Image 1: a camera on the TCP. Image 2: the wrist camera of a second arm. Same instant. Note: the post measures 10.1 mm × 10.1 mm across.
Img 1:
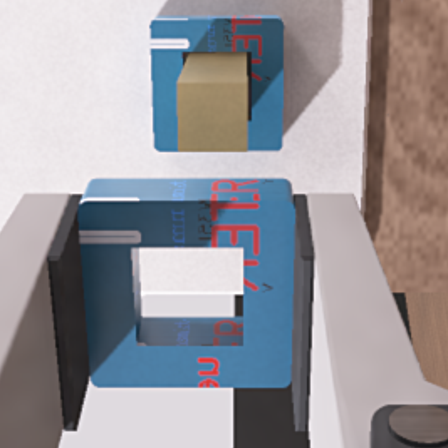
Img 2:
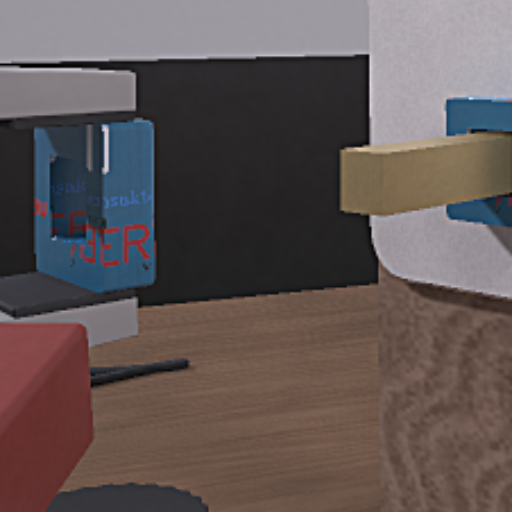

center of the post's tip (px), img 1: (212,117)
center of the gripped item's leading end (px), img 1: (191,270)
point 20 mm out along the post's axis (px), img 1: (208,144)
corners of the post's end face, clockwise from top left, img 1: (176,82), (247,82), (247,152), (178,152)
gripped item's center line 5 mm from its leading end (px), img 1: (189,289)
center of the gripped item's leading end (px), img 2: (118,194)
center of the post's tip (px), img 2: (361,182)
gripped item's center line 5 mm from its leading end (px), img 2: (84,198)
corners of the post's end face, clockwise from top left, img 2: (340,149), (382,153), (383,216), (341,210)
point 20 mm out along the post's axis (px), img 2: (261,197)
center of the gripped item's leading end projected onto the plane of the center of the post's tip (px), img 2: (315,168)
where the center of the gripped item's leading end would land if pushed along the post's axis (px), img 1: (203,194)
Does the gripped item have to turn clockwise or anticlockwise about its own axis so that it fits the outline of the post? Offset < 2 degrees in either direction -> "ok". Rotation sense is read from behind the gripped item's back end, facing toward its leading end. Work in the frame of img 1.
ok
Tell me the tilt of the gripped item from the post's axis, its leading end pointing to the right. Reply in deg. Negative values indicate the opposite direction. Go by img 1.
-0.1
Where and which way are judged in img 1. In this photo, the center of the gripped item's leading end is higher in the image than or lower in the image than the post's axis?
lower
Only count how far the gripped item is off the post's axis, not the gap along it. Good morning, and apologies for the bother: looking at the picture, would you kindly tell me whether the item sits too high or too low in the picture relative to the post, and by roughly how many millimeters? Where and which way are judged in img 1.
Too low, by 11 mm
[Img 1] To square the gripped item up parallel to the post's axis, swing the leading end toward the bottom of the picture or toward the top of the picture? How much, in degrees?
down, 6.6 degrees
